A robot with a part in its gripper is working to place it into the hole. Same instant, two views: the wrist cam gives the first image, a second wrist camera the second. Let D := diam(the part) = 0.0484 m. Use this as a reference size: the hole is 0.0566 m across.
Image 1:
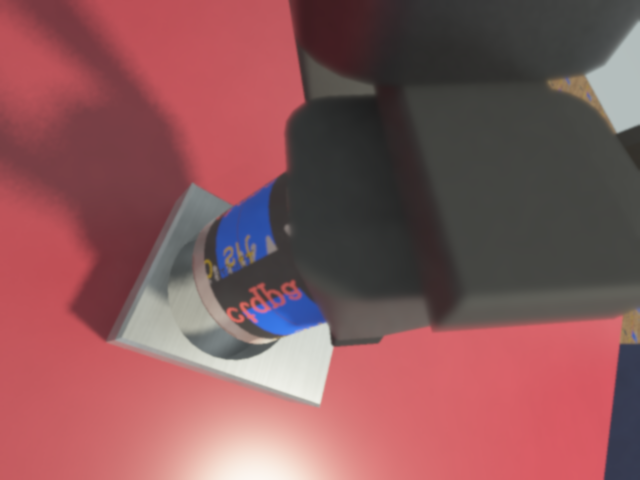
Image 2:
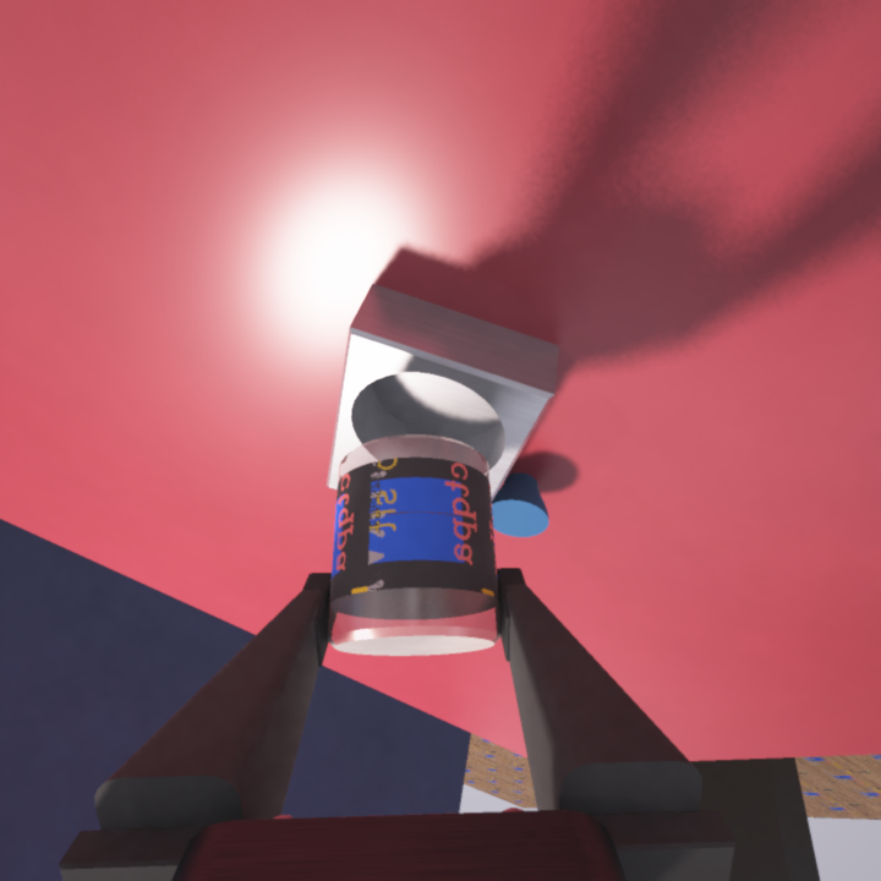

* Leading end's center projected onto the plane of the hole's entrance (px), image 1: x=226, y=285
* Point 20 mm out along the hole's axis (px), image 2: x=413, y=476
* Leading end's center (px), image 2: x=414, y=466
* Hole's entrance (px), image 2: x=426, y=433
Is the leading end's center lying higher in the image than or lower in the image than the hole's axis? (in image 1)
Higher
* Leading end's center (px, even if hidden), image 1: x=247, y=277
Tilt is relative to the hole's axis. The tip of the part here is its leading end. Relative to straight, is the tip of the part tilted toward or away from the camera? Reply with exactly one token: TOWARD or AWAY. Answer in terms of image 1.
TOWARD
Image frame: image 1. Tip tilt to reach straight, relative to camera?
19° away from the camera.
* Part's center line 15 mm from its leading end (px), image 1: x=275, y=263
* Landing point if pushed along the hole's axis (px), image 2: x=427, y=422
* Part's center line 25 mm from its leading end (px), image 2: x=414, y=540
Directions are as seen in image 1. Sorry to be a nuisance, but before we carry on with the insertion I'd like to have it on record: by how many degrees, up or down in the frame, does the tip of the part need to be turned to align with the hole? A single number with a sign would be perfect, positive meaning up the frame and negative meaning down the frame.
+4°
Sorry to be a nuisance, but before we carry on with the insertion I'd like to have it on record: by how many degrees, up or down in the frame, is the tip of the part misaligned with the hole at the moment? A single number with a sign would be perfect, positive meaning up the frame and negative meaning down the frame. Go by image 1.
-4°
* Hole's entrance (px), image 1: x=238, y=288
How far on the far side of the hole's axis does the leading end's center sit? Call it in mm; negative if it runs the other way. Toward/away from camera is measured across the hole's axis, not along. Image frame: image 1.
-4.8
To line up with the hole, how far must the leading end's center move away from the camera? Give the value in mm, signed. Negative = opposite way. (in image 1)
4.8
